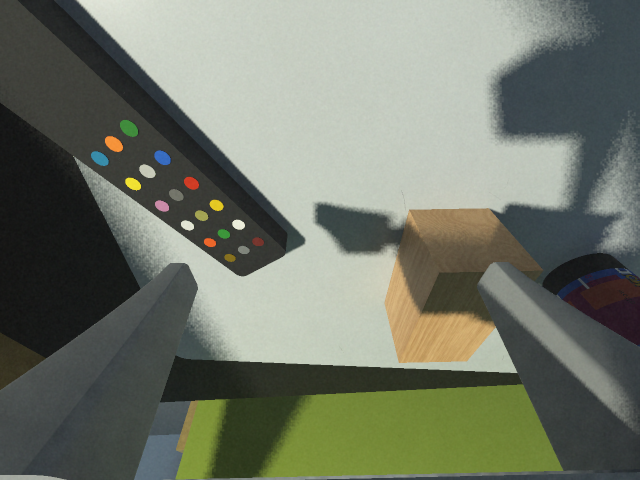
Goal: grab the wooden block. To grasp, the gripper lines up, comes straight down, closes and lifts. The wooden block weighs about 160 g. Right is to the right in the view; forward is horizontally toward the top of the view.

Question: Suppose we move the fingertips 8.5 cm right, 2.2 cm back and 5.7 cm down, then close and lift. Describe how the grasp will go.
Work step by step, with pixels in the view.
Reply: Open fingertips: (380, 225) and (560, 225)
Their height above the table: 1.3 cm
Way in: clear.
The fingers overlap it by 4.0 cm from their tips.
Width at the pads: 5.0 cm
Once gripped, the pads press on it head-on.
Weight: about 160 g
Center of mass: (440, 291), 4.8 cm horizontally from the middle of where it's gripped
The pads can hold that.
Answer: It's held firmly, and lifts cleanly.

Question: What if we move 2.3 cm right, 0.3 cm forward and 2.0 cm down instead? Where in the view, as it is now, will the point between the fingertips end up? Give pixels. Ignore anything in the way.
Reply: (390, 234)

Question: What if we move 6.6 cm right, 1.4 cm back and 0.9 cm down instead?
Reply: (485, 278)

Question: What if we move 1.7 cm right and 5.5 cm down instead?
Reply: (364, 195)

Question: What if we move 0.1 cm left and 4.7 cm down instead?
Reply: (330, 204)
